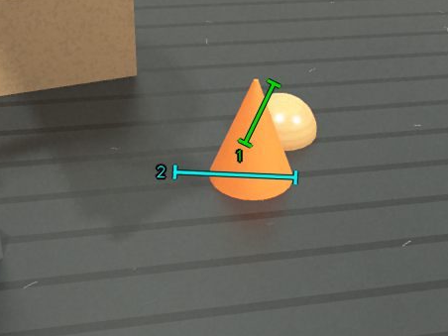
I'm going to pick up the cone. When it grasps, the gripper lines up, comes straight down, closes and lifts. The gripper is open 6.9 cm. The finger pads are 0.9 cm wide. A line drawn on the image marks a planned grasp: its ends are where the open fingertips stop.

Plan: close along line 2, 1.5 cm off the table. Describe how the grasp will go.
A finger catches its edge, and pushes it aside.
